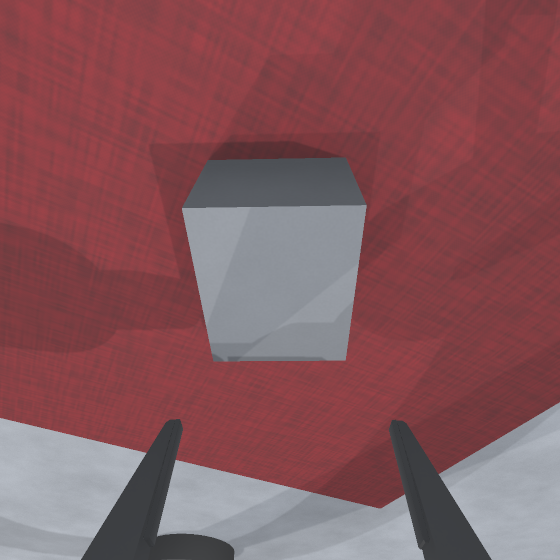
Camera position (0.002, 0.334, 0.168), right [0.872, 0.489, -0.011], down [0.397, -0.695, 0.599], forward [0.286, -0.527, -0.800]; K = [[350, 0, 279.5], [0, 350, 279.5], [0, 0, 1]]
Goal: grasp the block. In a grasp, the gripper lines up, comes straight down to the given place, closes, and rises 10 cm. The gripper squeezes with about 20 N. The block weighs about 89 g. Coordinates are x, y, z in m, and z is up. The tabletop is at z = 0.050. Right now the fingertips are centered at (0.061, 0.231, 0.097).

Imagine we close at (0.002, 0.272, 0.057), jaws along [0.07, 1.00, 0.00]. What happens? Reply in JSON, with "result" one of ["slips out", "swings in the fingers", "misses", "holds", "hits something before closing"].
{"result": "slips out"}
